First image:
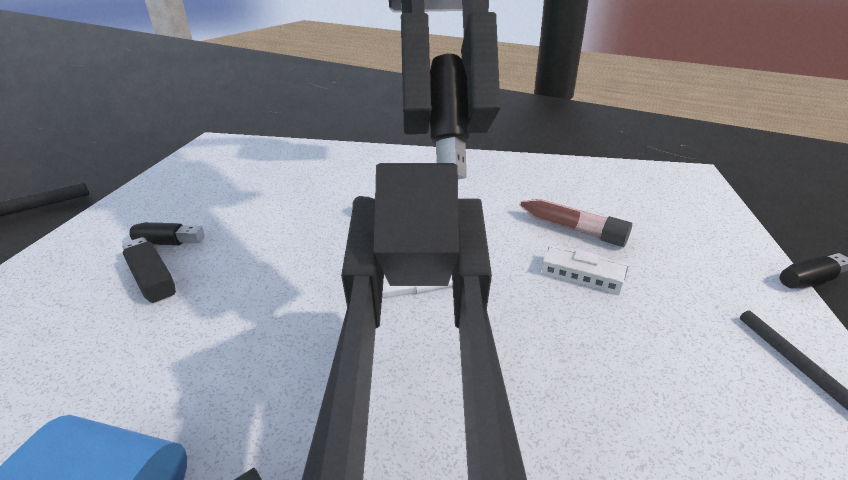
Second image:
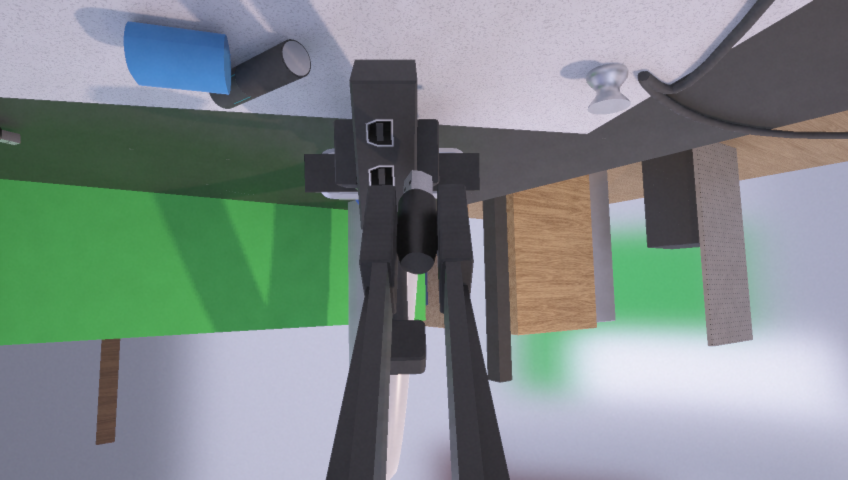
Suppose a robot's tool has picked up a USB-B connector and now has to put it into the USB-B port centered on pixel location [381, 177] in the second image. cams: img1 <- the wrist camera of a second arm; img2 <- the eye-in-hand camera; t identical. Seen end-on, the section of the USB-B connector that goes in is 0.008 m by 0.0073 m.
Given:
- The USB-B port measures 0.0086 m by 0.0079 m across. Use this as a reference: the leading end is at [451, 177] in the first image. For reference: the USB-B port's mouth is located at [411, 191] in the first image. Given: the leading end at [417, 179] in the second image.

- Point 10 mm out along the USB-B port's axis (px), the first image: [412, 161]
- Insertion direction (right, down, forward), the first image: [0.00, 0.97, -0.24]
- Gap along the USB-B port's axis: 5.5 mm
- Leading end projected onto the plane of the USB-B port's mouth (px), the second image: [416, 172]
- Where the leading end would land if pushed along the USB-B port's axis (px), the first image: [451, 194]

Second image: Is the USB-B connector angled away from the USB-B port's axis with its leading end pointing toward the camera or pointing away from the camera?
Toward

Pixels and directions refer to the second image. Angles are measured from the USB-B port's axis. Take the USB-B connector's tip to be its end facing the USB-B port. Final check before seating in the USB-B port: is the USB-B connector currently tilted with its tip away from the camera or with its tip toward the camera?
It is tilted with its tip 9° toward the camera.

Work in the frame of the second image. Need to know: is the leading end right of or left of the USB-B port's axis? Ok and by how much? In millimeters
Right, 12.4 mm

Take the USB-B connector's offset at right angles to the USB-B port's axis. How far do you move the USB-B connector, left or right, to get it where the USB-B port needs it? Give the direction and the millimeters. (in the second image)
12.4 mm left

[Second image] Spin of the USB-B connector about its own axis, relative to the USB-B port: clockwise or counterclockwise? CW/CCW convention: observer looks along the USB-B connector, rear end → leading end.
Clockwise

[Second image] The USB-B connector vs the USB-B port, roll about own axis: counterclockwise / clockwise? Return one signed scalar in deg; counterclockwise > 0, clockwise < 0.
-30

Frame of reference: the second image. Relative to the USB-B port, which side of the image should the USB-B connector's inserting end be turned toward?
Left

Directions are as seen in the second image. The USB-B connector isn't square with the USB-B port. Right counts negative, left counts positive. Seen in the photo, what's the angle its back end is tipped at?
2°

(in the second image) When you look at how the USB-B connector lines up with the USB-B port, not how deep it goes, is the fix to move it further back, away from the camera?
Yes

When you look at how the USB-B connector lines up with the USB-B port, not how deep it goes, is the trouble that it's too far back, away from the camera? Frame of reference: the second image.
No

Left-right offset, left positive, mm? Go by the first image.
-12.4 mm

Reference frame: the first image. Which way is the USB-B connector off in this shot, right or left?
It's off to the right.

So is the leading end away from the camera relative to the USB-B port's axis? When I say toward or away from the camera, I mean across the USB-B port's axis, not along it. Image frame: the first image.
Yes
